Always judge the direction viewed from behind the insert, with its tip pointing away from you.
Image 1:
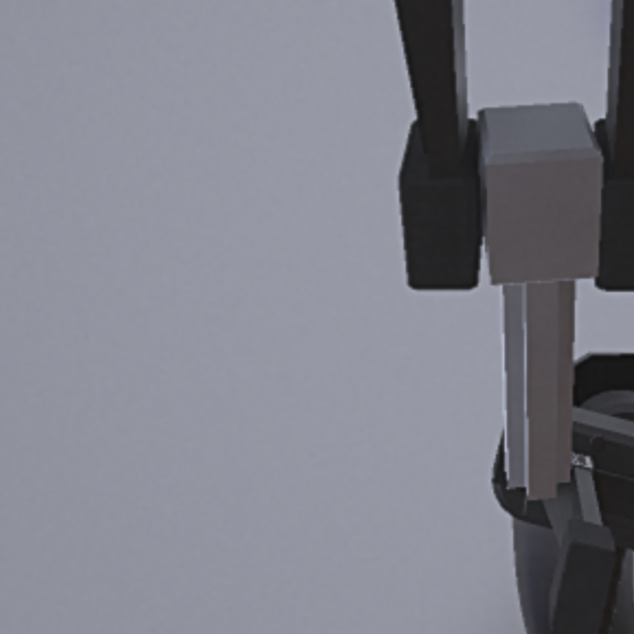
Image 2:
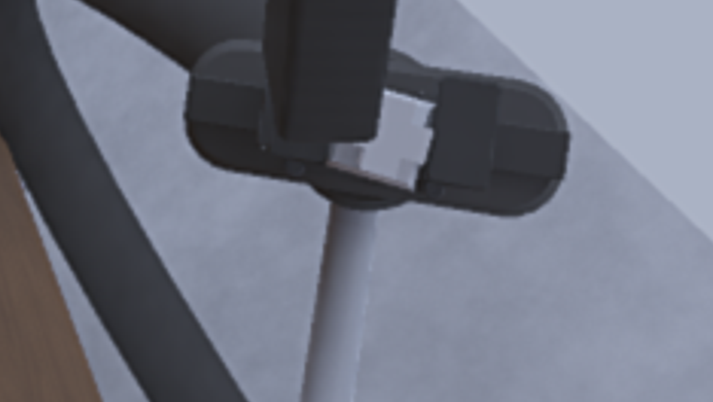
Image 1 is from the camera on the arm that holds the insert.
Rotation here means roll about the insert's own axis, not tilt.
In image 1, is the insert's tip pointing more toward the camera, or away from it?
Away
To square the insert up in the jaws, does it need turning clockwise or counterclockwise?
Clockwise
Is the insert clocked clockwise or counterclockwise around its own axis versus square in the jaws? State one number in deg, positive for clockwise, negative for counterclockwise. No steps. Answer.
-8
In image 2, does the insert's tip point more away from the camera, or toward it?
Toward
